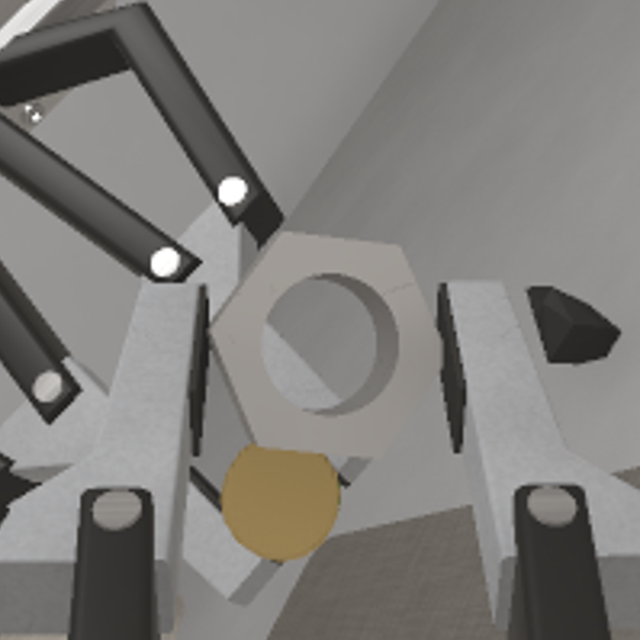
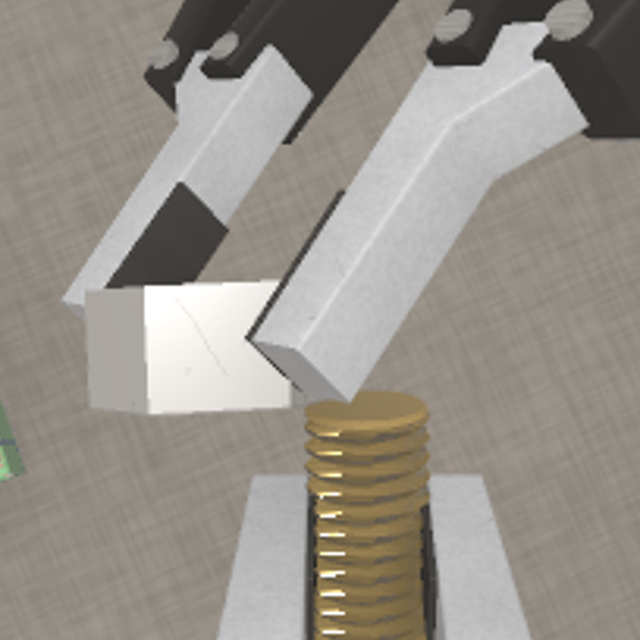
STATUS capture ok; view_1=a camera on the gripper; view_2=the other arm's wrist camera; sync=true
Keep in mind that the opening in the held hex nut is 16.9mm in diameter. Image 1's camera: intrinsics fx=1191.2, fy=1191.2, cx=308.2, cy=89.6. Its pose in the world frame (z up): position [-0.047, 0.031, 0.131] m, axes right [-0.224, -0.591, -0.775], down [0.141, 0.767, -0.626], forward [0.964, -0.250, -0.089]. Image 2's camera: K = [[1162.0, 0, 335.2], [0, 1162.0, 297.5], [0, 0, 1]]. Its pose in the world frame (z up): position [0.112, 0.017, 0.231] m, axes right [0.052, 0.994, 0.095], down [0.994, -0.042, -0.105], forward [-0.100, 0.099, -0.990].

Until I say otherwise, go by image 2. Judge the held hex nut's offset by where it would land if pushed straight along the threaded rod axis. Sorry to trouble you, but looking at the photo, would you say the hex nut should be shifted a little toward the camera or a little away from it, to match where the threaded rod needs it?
away

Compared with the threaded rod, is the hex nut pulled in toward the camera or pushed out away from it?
Pulled in

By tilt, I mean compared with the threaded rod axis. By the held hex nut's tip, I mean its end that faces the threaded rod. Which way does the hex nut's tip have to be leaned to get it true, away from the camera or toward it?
Away

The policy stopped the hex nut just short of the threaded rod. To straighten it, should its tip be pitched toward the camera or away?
Its tip should be pitched away from the camera.
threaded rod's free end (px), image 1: (280, 496)
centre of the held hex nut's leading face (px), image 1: (314, 343)
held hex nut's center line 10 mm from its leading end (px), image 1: (326, 343)
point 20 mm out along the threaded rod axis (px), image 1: (277, 499)
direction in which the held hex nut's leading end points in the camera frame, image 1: [-0.15, 0.20, 0.97]
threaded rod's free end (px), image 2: (366, 404)
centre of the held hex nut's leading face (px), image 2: (219, 402)
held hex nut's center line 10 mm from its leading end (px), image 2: (215, 316)
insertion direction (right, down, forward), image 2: [0.02, 0.98, 0.18]
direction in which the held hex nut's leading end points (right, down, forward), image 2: [0.04, 1.00, 0.00]
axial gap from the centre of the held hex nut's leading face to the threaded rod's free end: 3.3 mm
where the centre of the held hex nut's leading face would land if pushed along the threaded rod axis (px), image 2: (220, 430)
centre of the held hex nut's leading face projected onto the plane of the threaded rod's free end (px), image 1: (314, 346)
